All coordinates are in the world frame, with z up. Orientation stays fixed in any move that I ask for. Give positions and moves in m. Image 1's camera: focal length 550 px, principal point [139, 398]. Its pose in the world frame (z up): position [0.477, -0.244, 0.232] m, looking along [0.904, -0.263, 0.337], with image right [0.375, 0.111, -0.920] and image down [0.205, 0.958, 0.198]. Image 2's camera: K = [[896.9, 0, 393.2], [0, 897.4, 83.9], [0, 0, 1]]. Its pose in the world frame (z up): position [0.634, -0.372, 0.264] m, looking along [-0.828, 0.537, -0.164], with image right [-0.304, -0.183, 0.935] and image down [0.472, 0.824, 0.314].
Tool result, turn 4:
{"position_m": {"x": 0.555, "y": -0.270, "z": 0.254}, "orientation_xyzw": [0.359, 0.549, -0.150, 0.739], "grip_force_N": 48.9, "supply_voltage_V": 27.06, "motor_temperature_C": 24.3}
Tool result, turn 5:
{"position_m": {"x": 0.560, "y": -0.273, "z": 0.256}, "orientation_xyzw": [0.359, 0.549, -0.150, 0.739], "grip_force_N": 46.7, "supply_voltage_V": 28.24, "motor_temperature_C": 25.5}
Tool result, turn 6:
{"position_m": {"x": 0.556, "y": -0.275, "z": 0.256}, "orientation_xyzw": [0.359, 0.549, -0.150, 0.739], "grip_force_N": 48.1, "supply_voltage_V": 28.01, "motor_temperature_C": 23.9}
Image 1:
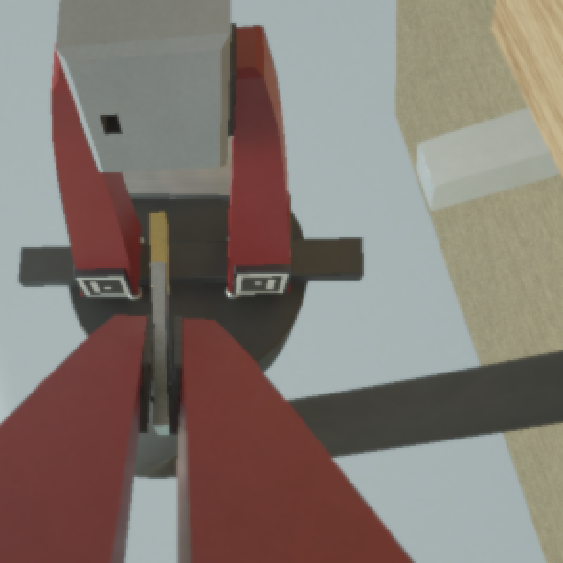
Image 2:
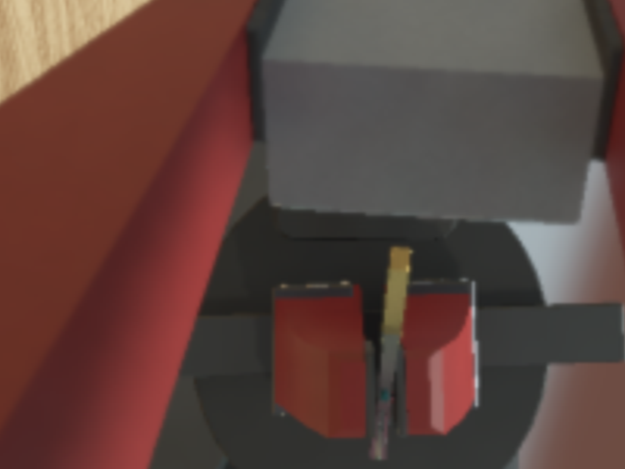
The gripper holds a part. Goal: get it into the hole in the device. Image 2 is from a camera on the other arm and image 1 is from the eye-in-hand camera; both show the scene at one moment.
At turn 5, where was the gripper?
{"x": 0.560, "y": -0.273, "z": 0.256}

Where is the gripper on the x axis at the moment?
0.556
